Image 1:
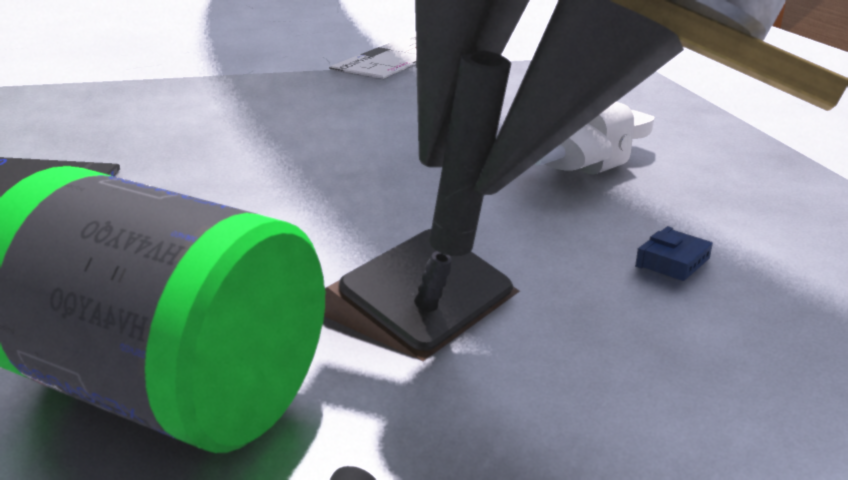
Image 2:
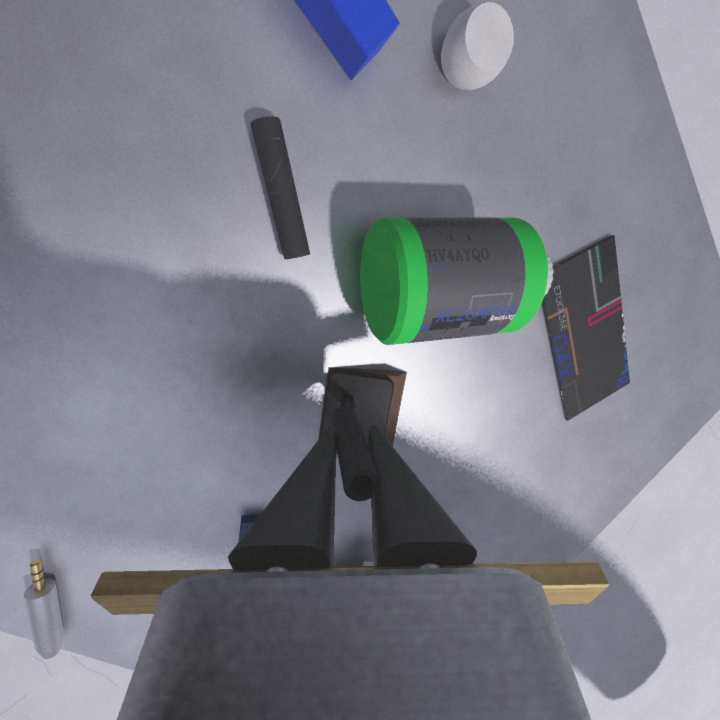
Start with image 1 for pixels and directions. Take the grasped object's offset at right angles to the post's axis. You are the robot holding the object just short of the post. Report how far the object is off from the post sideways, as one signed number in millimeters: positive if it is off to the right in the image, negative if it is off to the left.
+1.0 mm

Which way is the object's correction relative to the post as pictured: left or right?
Left

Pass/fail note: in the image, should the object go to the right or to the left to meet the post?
To the left

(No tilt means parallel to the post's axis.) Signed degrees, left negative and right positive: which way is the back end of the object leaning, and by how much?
-7°

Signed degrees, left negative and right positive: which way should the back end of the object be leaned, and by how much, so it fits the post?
+7°

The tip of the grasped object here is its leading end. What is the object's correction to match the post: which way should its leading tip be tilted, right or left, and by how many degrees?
Left, 7 degrees

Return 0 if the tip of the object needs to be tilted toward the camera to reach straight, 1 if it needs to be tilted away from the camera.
1

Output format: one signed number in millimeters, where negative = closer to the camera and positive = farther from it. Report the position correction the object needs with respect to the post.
0.6
